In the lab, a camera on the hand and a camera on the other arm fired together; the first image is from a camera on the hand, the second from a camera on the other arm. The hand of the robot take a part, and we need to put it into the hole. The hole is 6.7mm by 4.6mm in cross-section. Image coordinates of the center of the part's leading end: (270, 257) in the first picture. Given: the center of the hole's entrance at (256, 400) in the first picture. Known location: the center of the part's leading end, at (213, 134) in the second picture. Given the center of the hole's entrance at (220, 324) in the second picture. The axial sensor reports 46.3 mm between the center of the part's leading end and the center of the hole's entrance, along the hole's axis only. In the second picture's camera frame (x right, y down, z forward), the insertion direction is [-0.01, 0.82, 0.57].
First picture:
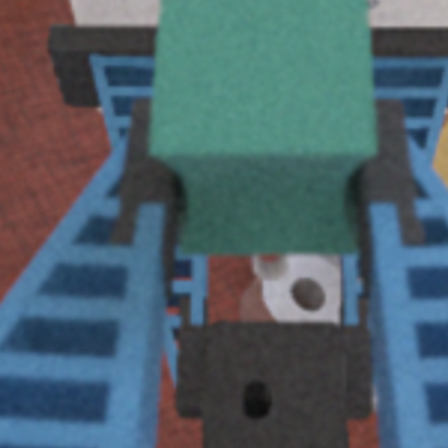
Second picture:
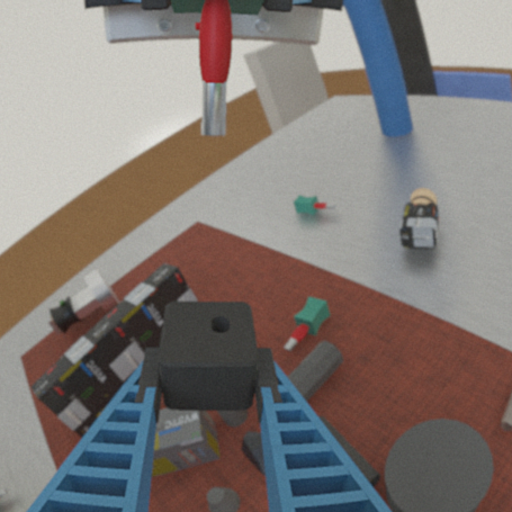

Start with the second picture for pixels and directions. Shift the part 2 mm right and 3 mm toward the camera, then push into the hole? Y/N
No. That move goes the wrong way. Tilt the part's tail end 8° toward the camera, pivoting on its tip. Shift the part 2 mm right and 3 mm away from the camera. Then push it straight in.
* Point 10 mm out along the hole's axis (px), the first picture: (255, 379)
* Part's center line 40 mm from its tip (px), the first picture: (265, 106)
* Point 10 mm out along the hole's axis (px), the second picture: (221, 290)
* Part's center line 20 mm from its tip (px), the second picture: (215, 30)
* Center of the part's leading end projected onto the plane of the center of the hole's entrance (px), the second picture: (211, 331)
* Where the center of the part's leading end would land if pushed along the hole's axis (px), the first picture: (270, 384)
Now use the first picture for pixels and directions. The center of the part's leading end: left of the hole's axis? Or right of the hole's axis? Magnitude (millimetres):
Right, 2 mm
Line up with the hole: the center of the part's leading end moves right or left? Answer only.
Left
